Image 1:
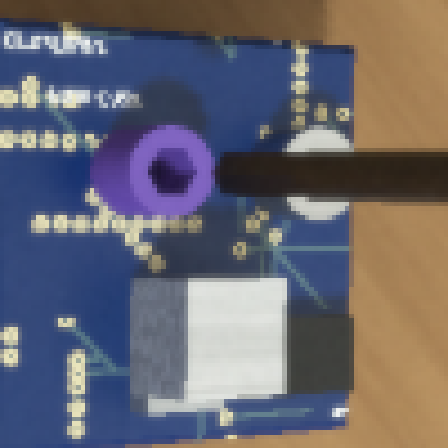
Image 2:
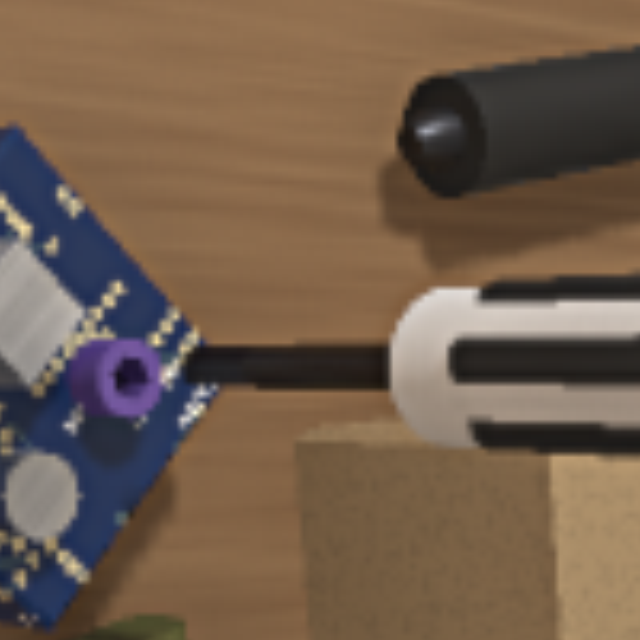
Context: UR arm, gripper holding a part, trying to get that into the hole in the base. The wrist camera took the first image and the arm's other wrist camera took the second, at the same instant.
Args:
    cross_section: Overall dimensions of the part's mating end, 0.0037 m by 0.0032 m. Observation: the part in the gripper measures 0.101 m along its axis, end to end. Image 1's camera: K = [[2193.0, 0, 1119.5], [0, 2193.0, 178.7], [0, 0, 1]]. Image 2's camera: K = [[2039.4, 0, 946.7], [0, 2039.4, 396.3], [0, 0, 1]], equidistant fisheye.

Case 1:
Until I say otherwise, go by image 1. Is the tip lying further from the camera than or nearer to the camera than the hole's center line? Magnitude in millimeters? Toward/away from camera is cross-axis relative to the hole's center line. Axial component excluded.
nearer, 1.1 mm
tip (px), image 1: (232, 174)
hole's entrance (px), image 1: (172, 171)
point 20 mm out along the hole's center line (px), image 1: (331, 173)
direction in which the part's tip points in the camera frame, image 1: [-0.82, -0.01, 0.57]
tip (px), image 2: (195, 367)
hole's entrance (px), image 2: (131, 377)
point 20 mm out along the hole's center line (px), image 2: (259, 377)
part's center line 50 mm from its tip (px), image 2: (605, 367)
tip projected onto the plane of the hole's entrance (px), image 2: (136, 367)
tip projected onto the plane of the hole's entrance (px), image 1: (159, 173)
